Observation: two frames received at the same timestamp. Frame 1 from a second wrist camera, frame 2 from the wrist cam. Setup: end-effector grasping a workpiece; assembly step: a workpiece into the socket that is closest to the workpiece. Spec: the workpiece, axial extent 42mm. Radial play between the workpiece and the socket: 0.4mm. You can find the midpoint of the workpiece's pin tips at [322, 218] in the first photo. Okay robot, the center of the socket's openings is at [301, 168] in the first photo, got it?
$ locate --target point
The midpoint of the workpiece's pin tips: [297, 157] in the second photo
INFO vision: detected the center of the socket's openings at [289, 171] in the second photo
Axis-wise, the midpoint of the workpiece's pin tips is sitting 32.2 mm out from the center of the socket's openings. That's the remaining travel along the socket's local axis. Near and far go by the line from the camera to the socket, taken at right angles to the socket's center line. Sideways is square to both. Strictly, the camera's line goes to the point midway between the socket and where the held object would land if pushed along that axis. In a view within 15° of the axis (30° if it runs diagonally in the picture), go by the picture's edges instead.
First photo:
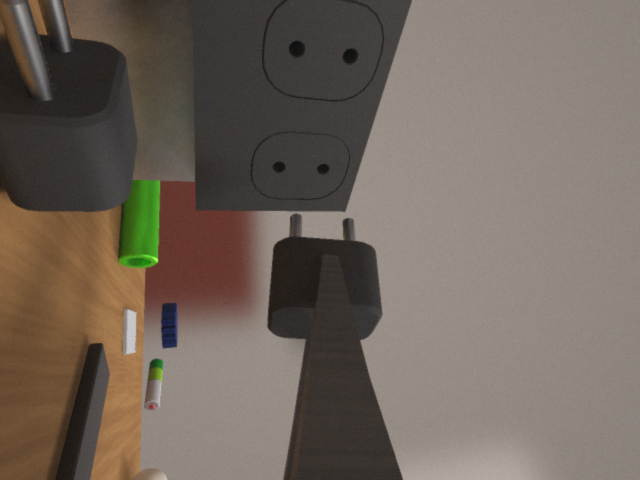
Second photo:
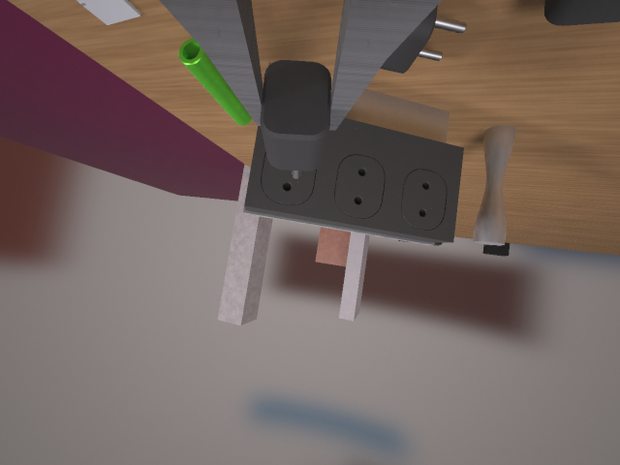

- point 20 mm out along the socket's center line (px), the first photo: [310, 198]
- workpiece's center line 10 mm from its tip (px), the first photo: [322, 240]
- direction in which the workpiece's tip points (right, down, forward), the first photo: [0.00, -0.80, 0.60]
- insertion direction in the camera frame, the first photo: [-0.22, -0.70, 0.68]
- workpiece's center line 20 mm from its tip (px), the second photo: [297, 133]
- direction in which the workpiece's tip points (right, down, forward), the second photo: [-0.04, 0.26, 0.97]
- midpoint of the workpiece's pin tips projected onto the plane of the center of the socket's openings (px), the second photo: [289, 174]
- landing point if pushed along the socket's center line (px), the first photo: [305, 167]
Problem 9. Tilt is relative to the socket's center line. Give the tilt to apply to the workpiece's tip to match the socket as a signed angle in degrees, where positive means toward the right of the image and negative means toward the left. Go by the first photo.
-14°
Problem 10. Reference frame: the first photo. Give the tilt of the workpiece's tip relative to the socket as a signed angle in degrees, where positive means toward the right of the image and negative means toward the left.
+14°
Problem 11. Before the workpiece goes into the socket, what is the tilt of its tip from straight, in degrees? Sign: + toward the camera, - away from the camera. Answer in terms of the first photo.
+5°
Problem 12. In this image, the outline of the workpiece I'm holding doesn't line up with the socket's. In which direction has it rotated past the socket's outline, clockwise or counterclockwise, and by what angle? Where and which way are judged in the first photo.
Counterclockwise, 5°.
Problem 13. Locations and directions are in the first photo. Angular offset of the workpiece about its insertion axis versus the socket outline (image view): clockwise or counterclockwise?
counterclockwise
